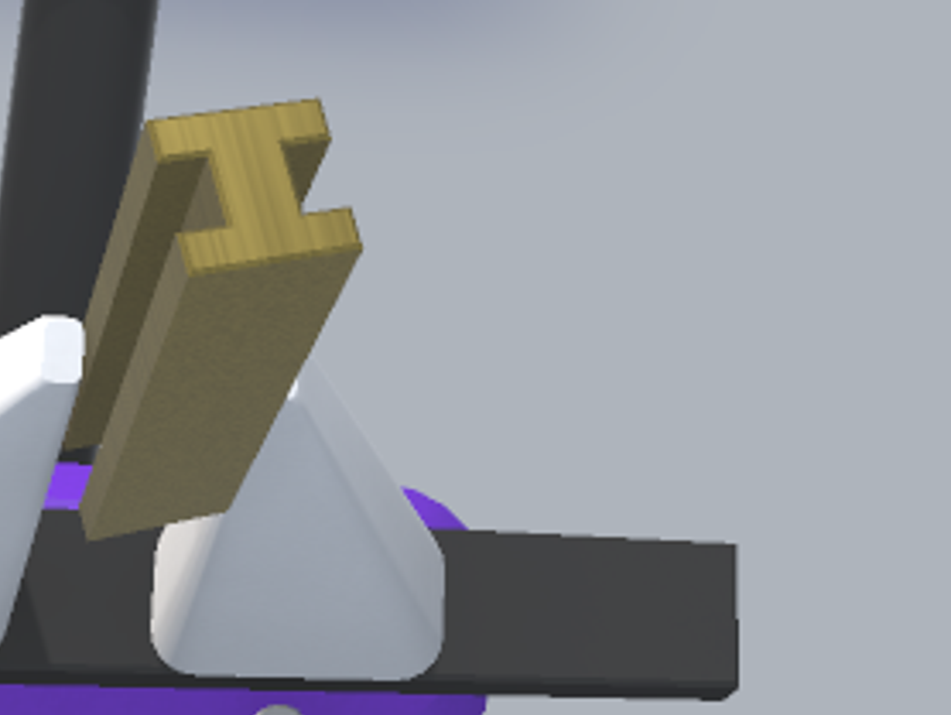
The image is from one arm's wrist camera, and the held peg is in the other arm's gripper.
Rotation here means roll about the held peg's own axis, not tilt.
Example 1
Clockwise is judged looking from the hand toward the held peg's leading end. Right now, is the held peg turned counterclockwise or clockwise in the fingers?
Clockwise
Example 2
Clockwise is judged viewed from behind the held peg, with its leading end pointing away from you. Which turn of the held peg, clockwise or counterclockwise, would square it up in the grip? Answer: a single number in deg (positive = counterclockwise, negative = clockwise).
+16.5
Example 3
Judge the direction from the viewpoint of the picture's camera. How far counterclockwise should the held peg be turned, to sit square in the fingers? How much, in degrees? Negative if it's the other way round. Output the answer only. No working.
-16.5
